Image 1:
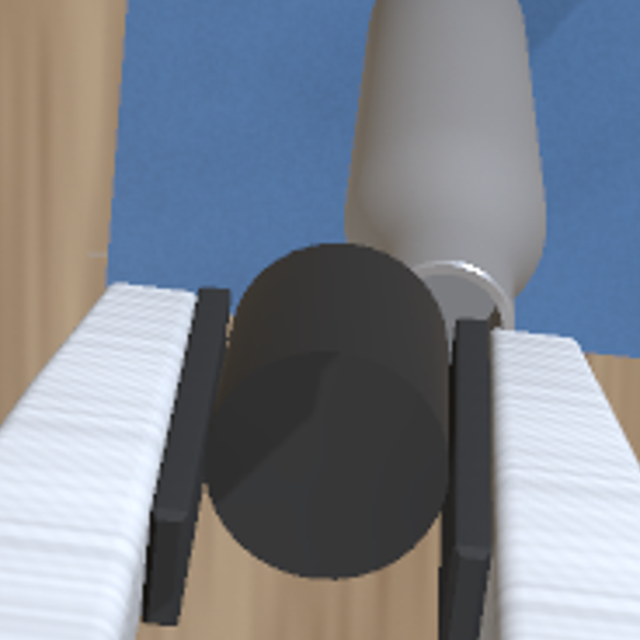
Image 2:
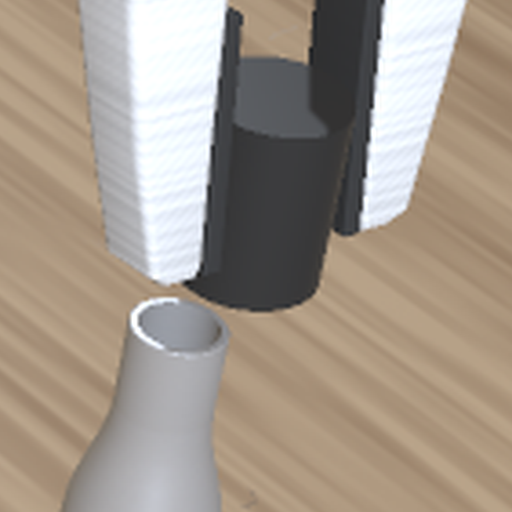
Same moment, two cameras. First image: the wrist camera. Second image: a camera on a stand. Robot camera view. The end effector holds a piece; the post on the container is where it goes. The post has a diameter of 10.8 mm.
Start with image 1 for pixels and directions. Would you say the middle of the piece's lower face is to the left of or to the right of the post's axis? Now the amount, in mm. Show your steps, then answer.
Leading end at [338, 344], post at [444, 329]
Gap along the axis ≈ 4.7 mm
Pushed straight on, it lands at [341, 321]
Its miss has a component of 102.9 px left
Scale that way ≈ 13.23 px/mm
Offset = 102.9 / 13.23 = 7.8 mm
Answer: 7.8 mm left

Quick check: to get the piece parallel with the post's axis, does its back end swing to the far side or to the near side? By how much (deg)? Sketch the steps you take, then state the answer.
Leading end at [338, 344]
20 mm back along its center line: [327, 458]
If it were straight, that would be at [325, 458]
The difference has a component of 0.2 px to the far side
At about 14.1 px/mm, that's 0.2 / 14.1 = 0.0 mm
Its back end leans asin(0.0 / 20) = 0° that way
Answer: 0°
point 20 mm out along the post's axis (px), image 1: [443, 437]
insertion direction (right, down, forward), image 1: [0.06, -0.22, 0.97]
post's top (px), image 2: [179, 325]
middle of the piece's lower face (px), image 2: [243, 270]
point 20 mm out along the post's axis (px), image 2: [211, 163]
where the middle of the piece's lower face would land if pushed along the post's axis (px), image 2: [235, 307]
